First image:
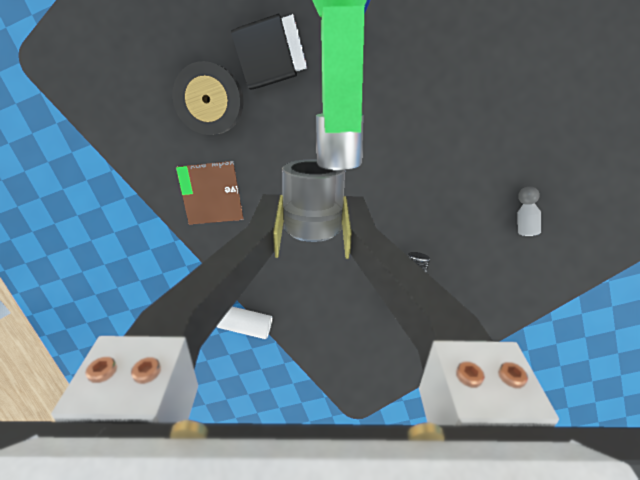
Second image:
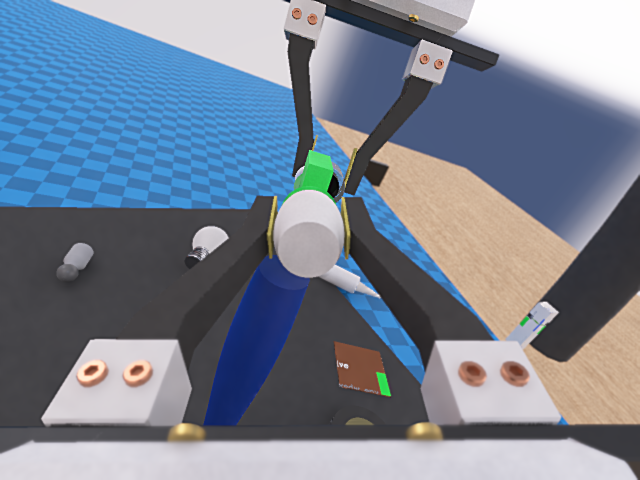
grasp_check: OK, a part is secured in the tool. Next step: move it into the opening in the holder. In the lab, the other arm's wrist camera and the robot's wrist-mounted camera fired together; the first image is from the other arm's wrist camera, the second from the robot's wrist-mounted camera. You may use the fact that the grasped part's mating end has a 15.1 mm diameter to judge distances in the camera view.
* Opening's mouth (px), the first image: x=313, y=167
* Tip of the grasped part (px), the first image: x=339, y=164
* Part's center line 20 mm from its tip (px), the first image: x=339, y=100
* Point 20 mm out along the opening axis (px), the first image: x=315, y=105
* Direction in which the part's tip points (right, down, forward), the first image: [0.02, 0.91, 0.42]
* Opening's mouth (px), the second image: x=324, y=186
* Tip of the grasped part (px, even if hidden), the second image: x=309, y=179
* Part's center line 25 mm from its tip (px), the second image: x=309, y=193
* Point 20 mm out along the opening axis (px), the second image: x=324, y=195
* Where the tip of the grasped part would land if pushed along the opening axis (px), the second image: x=309, y=178
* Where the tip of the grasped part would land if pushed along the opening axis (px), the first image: x=339, y=169
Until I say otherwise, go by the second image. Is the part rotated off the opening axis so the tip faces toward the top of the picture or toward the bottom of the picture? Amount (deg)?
3° up
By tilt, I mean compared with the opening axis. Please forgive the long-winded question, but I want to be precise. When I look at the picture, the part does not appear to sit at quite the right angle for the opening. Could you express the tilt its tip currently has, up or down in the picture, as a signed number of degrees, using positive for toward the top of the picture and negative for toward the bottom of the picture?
+3°
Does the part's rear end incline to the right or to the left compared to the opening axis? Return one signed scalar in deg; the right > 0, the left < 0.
2
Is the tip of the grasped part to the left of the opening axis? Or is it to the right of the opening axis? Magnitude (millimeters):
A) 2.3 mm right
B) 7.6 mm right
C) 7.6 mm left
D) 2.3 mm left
C
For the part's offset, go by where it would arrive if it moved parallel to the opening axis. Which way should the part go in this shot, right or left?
It should go right.
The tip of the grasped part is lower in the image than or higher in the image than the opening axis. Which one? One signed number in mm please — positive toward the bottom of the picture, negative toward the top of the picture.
-4.3
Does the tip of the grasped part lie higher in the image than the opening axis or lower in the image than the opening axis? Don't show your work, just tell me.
Higher
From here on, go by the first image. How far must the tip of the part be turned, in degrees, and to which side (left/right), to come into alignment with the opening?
3 degrees, left
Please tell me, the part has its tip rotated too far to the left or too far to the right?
Too far to the right.
